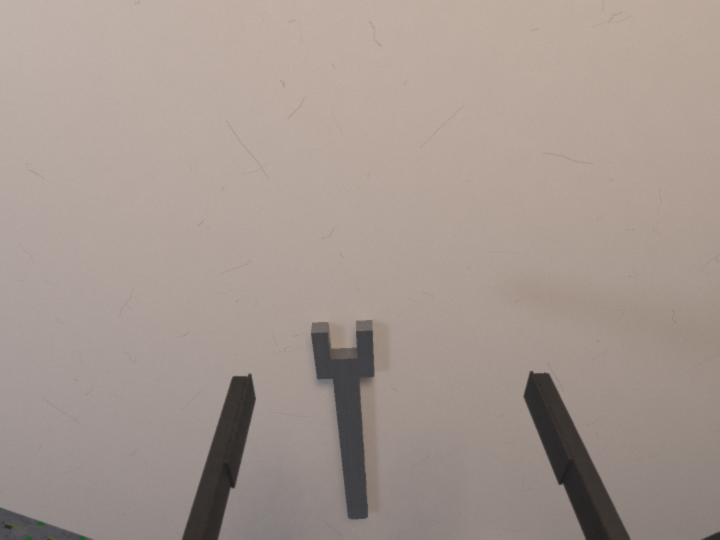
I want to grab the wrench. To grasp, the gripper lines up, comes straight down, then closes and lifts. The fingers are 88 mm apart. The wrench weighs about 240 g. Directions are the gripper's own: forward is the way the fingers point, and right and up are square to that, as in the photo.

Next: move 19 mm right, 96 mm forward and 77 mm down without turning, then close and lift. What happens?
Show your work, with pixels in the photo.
Open fingertips: [332, 356] and [482, 354]
Their height above the table: 4 mm
Way in: a finger hits the wrench at [331, 368].
Answer: A finger hits the wrench on the way in.

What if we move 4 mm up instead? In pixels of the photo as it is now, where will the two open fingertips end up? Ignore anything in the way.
[252, 376] and [528, 373]
